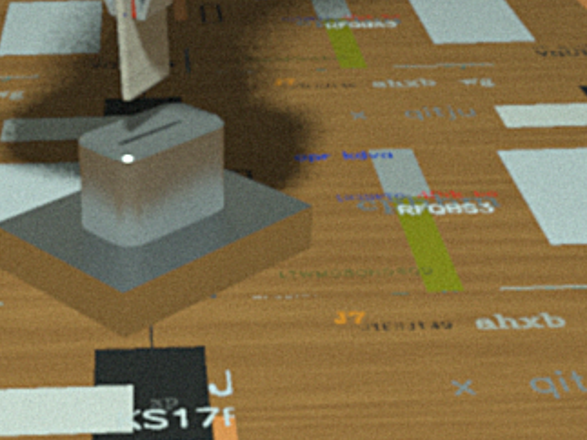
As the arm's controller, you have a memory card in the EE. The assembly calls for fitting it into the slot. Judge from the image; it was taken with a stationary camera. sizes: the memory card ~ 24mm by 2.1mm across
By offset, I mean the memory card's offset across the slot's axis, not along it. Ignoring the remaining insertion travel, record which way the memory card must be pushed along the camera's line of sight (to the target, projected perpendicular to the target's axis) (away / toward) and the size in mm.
Toward, 4 mm
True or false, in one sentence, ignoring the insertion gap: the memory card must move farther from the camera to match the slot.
False, it must not move farther from the camera.
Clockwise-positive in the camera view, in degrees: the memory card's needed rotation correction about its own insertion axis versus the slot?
19°
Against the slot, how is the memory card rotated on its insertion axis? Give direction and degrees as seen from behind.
Anticlockwise 19°
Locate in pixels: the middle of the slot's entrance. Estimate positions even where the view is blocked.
(150, 131)
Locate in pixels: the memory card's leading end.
(147, 86)
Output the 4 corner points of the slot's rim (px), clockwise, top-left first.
(116, 141), (178, 118), (184, 120), (121, 144)
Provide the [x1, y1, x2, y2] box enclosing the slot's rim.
[116, 118, 184, 144]
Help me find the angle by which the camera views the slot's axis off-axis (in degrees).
67°
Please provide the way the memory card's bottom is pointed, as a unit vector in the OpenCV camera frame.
[0.05, 0.89, 0.45]
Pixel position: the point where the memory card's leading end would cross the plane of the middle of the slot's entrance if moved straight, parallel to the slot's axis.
(148, 125)
